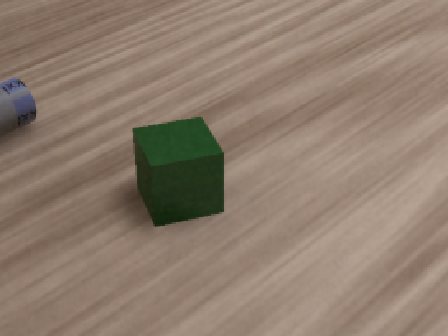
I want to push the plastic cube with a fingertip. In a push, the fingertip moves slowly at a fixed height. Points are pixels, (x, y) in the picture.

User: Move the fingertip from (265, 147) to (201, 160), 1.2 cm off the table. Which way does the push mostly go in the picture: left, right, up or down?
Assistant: left

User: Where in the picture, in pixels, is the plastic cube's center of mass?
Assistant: (178, 170)

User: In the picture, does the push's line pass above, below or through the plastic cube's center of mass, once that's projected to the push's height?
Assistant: Through it

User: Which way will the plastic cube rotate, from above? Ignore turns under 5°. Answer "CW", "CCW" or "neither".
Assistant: neither
